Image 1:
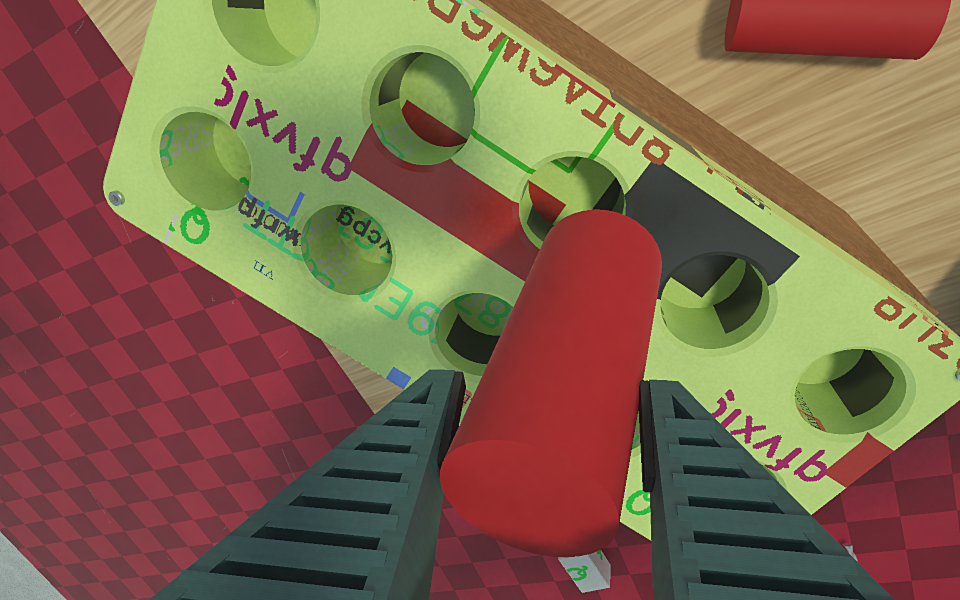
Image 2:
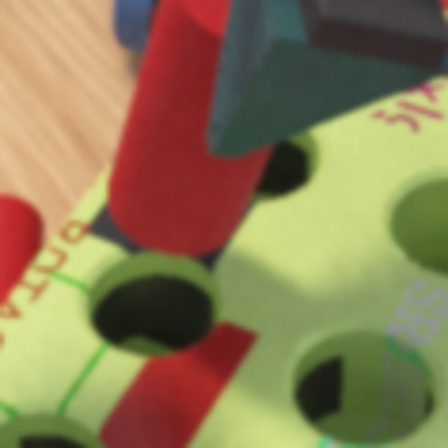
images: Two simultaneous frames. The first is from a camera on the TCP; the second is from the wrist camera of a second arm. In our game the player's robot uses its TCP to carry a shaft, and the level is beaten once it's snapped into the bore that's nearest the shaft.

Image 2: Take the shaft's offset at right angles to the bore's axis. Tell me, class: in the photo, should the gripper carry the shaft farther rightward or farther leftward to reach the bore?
It should carry it farther leftward.
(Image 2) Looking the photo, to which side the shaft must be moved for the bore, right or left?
Left
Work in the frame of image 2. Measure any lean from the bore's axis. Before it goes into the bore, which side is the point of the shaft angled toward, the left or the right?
It's angled toward the left.
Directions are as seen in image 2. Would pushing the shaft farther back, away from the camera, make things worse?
Yes
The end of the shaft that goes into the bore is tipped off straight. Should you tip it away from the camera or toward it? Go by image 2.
toward
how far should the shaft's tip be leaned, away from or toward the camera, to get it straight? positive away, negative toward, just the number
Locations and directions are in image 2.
-10°
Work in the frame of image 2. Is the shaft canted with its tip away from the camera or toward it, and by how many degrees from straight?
Tip away from the camera, 10°
